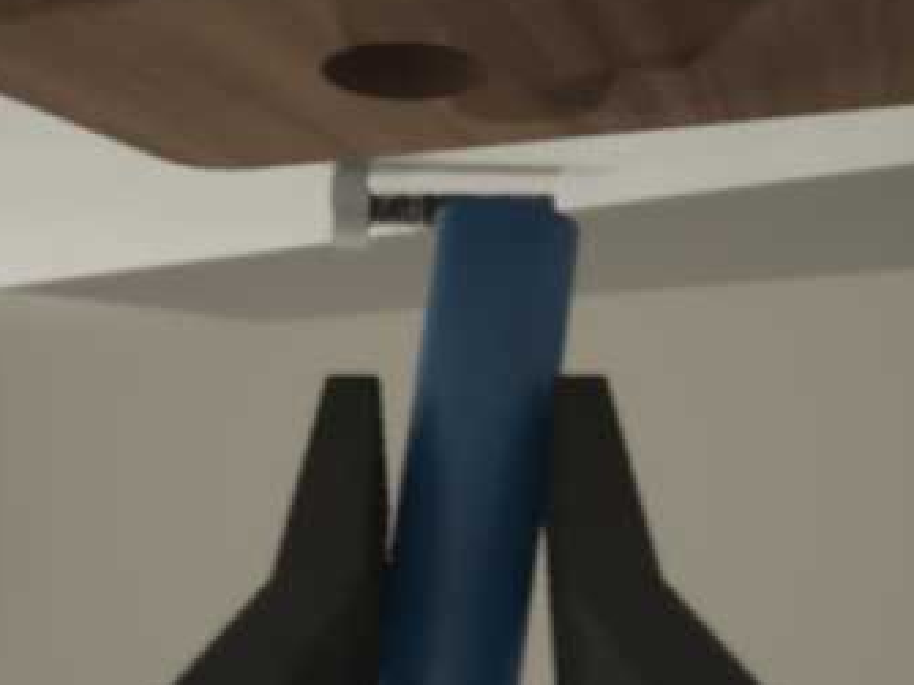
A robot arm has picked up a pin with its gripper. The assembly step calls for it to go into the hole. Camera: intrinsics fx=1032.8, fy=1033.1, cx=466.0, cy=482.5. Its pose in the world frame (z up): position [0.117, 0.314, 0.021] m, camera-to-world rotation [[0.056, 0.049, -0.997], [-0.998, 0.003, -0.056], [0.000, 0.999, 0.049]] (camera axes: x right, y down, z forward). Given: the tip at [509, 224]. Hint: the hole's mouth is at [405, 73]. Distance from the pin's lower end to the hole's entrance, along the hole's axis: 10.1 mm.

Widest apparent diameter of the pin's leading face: 143 px
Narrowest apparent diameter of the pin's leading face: 50 px
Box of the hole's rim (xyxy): [321, 41, 490, 100]
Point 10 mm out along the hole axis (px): [406, 194]
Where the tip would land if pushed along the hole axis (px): [509, 118]

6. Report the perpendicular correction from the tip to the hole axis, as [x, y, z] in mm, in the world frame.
[11.7, 9.9, 0.0]

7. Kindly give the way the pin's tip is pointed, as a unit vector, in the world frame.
[-0.14, -0.15, -0.98]

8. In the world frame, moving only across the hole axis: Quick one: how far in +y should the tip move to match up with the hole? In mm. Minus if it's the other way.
9.9

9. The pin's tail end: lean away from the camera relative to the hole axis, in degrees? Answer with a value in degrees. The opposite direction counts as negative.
-8

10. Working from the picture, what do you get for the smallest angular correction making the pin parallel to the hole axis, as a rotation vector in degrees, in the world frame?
[8, -8, 0]

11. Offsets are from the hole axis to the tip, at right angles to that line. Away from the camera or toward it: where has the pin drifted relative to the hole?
Away from it

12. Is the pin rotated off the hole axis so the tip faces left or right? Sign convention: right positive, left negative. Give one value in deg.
8

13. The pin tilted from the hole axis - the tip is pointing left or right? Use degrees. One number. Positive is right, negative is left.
8
